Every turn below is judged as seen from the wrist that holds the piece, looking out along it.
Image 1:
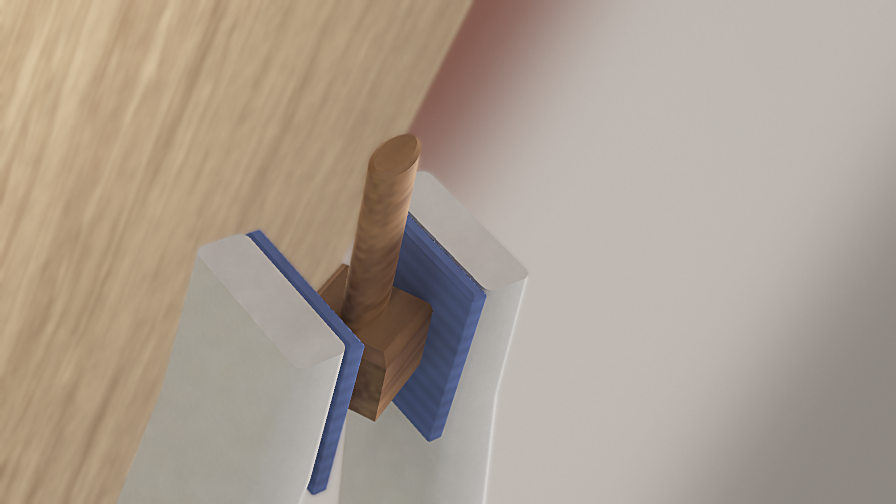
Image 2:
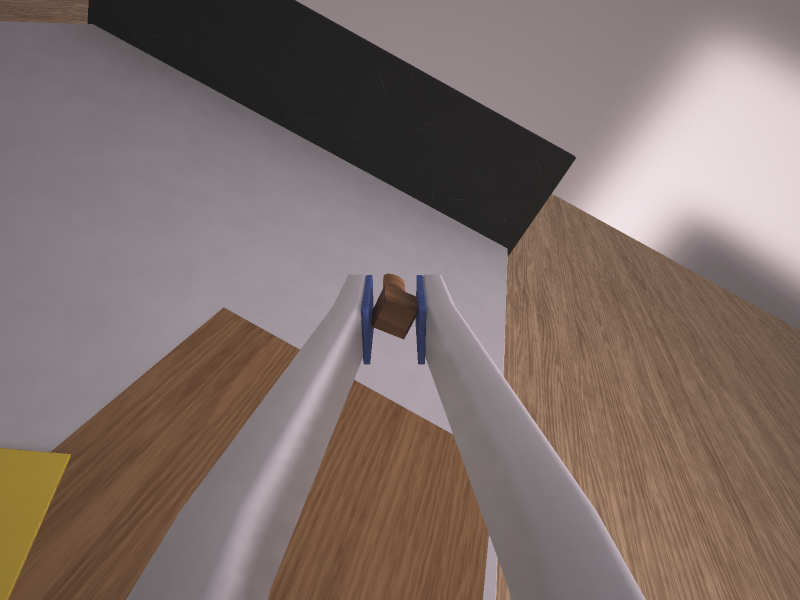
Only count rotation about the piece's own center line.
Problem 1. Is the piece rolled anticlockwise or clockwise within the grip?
clockwise

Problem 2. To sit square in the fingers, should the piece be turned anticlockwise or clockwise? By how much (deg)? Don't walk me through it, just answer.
anticlockwise, 25°
